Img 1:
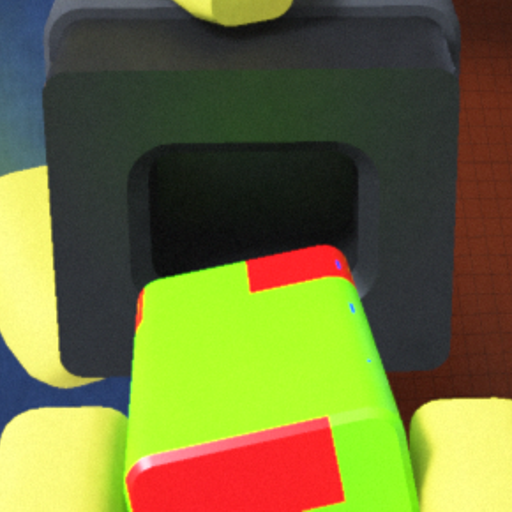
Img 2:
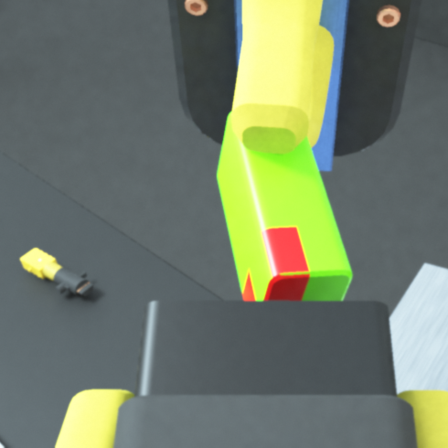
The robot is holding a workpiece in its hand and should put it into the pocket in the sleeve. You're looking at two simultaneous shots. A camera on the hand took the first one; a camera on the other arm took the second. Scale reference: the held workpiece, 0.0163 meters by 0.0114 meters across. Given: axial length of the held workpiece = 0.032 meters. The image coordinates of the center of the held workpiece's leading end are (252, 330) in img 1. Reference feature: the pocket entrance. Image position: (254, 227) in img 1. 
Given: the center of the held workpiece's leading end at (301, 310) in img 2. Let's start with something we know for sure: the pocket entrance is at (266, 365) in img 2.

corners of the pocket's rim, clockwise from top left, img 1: (145, 161), (360, 159), (358, 291), (151, 295)
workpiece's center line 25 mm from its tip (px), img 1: (271, 472)
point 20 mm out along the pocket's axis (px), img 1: (252, 365)
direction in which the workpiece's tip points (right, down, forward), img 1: [-0.11, -0.16, 0.98]
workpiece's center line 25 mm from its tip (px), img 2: (265, 175)
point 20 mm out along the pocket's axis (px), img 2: (267, 237)
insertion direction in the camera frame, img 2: [0.01, 0.79, -0.61]
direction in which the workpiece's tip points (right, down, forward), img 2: [0.21, 0.74, -0.64]
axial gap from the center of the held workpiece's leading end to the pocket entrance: 7.9 mm
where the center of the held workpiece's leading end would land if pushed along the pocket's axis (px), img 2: (302, 365)
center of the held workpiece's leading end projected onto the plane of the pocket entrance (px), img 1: (253, 278)

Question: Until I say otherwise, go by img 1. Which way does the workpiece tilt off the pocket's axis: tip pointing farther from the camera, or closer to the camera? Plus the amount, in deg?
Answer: farther, 11°

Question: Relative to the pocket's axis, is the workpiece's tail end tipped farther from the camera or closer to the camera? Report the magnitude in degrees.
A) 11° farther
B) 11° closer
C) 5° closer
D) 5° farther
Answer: B

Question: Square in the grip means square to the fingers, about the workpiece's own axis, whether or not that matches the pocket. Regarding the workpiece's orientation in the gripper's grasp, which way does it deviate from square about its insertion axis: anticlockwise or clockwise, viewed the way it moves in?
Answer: Anticlockwise

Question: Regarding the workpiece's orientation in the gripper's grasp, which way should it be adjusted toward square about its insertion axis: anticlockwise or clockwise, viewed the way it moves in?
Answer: Clockwise

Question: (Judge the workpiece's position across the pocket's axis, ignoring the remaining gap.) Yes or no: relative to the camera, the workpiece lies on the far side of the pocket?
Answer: Yes

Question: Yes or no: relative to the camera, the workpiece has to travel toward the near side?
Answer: Yes

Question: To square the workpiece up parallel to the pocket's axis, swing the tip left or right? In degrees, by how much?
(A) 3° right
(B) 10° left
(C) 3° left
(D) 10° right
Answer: A

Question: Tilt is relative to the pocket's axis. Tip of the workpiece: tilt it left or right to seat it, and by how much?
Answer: Right by 3°

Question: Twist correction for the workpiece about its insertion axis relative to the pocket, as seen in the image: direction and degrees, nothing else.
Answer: clockwise 10°

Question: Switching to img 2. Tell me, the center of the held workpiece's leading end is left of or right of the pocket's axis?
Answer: right

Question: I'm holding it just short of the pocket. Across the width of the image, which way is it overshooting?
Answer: To the right.

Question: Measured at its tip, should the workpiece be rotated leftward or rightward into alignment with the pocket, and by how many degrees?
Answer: Leftward, 11°

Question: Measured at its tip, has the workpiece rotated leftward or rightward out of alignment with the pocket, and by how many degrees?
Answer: Rightward, 11°
